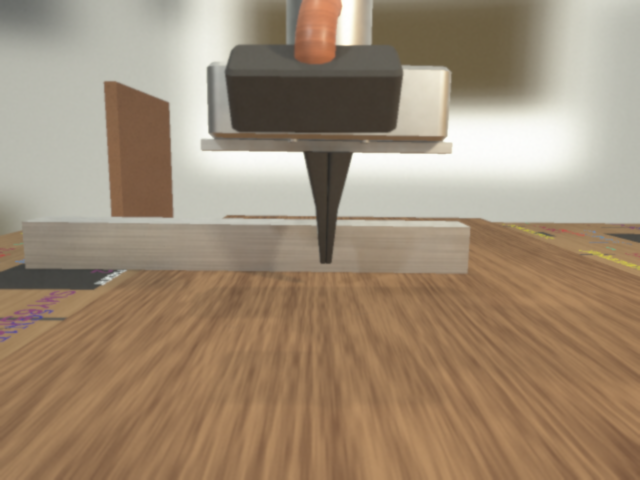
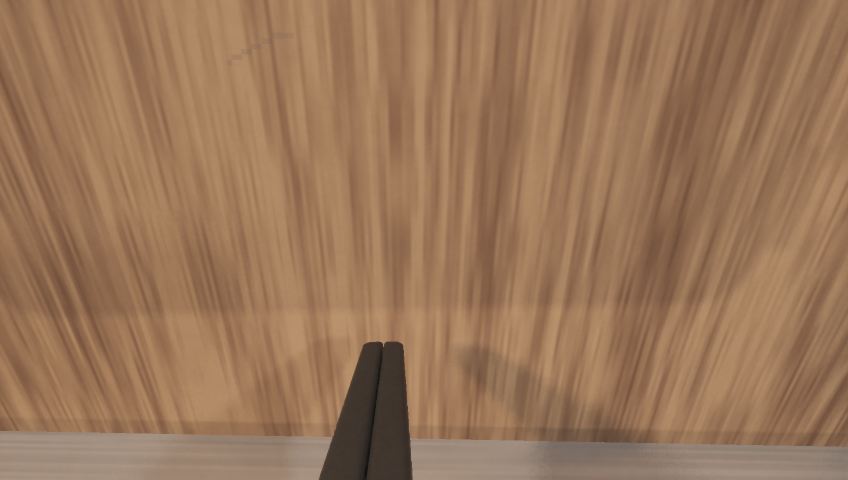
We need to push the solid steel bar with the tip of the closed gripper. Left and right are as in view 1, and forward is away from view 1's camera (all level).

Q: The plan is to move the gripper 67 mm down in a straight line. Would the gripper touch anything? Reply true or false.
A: true
